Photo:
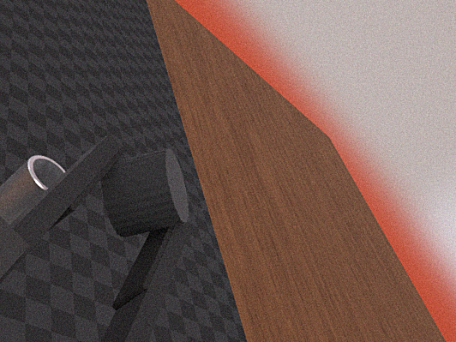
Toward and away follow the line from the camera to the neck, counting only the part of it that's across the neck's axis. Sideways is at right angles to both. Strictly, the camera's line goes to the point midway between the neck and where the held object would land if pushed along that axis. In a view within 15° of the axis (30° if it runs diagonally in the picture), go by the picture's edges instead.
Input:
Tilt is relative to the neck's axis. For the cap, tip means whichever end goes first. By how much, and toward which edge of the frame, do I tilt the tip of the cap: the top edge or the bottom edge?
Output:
27.9° toward the bottom edge
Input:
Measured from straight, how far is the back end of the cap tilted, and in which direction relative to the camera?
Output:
6.9°, away from the camera
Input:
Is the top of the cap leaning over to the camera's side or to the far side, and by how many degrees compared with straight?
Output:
To the far side, 6.9 degrees.
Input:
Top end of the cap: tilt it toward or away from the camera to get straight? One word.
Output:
toward
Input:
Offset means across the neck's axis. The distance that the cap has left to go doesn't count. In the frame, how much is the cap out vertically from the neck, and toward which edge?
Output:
15.7 mm, toward the bottom edge
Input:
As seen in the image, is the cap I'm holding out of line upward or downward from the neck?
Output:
downward
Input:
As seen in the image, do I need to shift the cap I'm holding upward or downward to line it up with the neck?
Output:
upward
